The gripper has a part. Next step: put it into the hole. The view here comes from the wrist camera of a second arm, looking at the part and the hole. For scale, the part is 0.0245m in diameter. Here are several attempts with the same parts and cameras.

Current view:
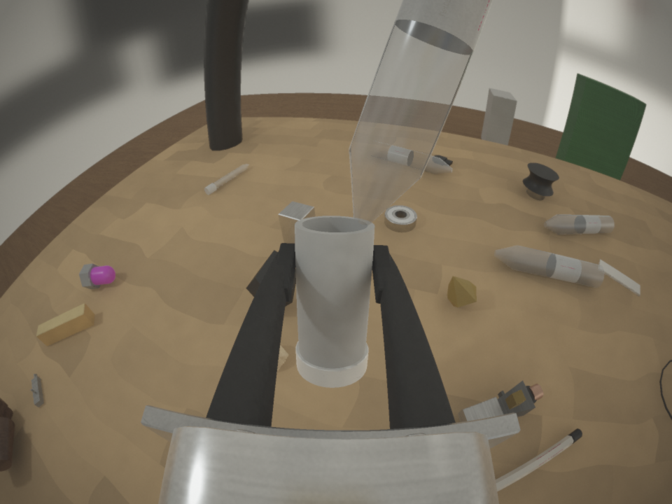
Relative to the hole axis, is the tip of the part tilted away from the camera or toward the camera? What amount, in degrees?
away, 14 degrees
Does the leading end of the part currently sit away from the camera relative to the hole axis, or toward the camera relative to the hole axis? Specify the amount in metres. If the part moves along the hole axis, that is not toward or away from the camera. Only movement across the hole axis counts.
toward, 0.0147 m
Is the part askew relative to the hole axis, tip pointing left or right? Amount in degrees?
left, 17 degrees
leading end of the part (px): (362, 220)
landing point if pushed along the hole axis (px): (361, 234)

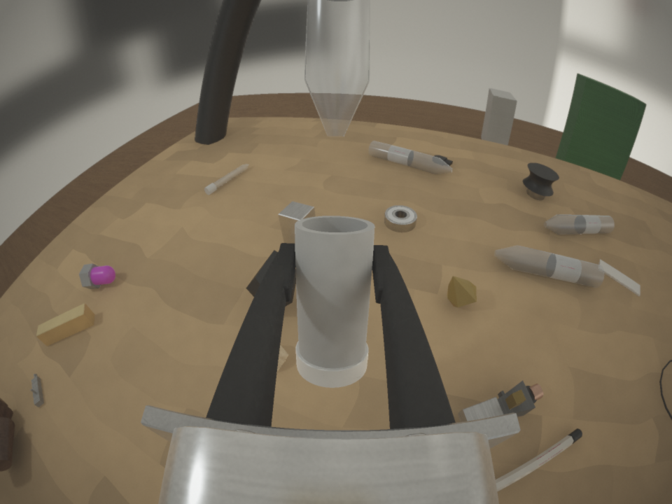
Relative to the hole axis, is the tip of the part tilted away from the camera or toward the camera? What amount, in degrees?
0 degrees
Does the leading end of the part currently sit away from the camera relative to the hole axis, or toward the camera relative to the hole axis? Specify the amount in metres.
toward, 0.0004 m
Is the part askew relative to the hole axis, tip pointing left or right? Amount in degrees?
0 degrees
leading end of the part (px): (335, 136)
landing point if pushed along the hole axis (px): (333, 224)

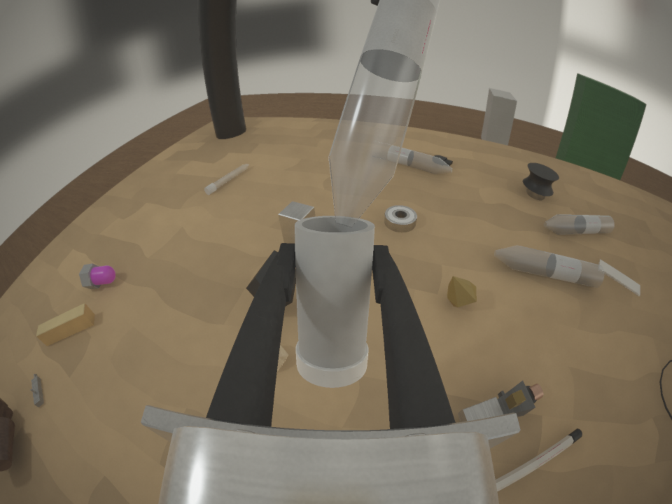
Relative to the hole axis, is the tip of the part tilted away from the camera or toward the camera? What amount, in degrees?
toward, 10 degrees
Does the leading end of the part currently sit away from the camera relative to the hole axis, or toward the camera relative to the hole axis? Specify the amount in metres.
toward, 0.0097 m
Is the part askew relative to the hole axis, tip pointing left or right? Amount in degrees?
left, 15 degrees
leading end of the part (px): (343, 224)
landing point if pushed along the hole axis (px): (343, 230)

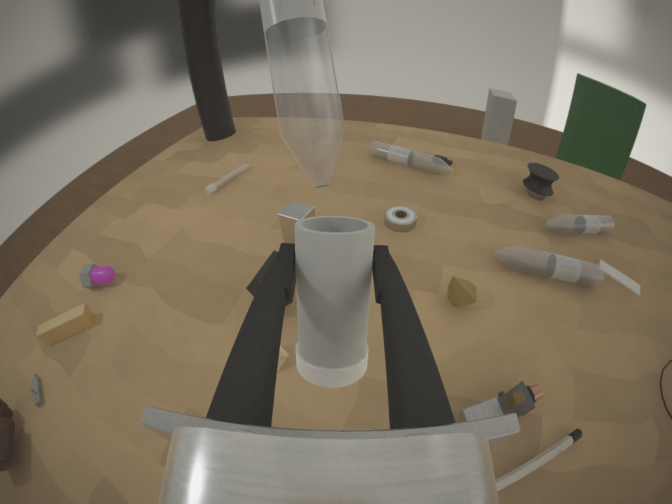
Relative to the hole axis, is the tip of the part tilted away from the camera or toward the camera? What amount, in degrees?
away, 1 degree
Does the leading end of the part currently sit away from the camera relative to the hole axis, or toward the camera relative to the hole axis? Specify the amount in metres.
away, 0.0020 m
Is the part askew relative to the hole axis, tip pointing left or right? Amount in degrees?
right, 10 degrees
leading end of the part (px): (321, 186)
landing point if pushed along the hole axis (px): (321, 222)

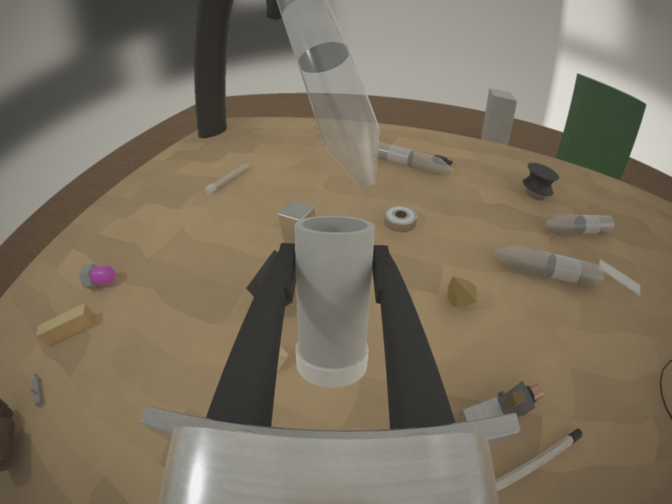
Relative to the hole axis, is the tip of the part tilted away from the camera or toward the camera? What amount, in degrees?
toward, 15 degrees
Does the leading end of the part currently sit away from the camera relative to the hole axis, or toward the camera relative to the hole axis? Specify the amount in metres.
away, 0.0080 m
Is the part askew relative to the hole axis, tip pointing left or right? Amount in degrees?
right, 19 degrees
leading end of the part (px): (367, 186)
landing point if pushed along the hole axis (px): (366, 220)

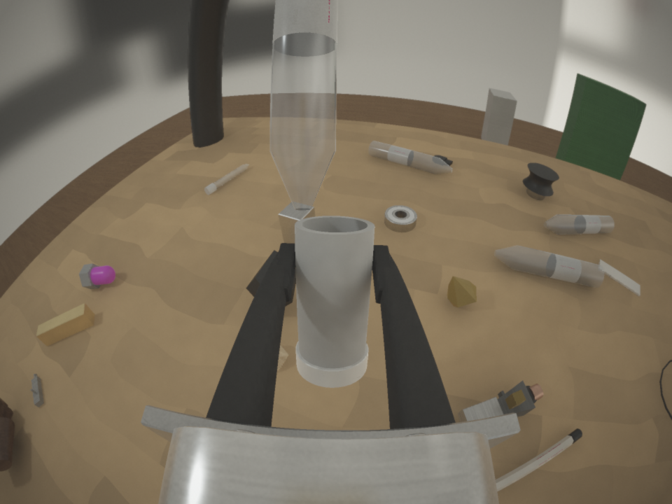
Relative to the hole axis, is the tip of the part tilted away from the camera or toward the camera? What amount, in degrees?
toward, 3 degrees
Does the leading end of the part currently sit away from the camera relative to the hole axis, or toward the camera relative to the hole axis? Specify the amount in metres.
toward, 0.0031 m
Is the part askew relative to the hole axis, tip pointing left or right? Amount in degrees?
0 degrees
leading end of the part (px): (302, 209)
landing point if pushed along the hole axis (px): (302, 225)

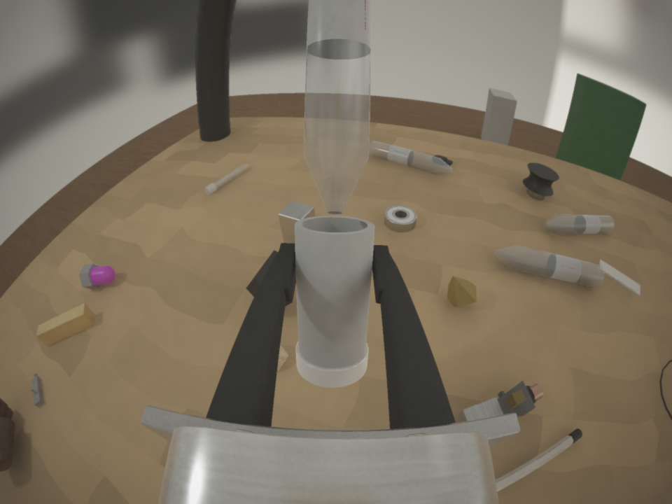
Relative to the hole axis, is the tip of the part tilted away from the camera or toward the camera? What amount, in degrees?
0 degrees
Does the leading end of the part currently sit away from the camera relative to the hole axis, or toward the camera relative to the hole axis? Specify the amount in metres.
0.0000 m
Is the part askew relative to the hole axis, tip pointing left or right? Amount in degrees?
0 degrees
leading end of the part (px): (335, 212)
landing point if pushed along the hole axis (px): (334, 224)
